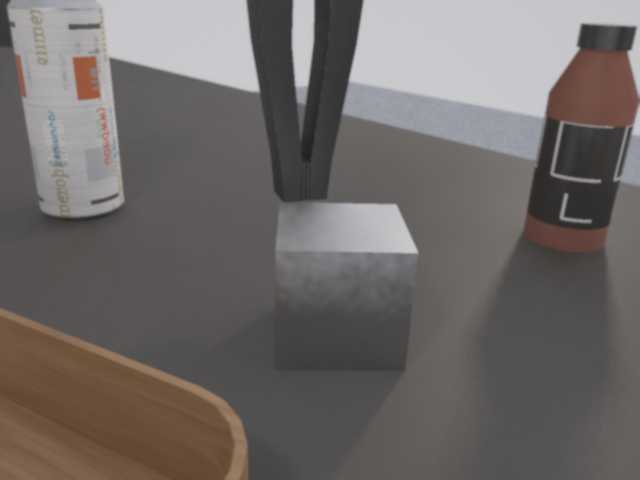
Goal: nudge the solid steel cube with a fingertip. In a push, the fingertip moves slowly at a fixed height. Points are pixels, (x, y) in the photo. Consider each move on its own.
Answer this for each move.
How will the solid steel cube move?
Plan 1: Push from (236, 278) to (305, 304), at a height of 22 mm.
It slides, and turns counterclockwise by about 15° (seen from above).
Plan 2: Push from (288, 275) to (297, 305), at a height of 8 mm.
It slides, and turns counterclockwise by about 20° (seen from above).
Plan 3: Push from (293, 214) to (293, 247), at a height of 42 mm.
It slides, and turns counterclockwise by about 30° (seen from above).
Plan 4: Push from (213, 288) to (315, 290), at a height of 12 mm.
It slides, and turns clockwise by about 35° (seen from above).
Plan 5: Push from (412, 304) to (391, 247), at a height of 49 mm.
It slides, and turns counterclockwise by about 25° (seen from above).
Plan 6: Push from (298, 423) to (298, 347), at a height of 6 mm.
It slides, and turns clockwise by about 5° (seen from above).
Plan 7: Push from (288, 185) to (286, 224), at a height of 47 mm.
It slides, and turns counterclockwise by about 20° (seen from above).
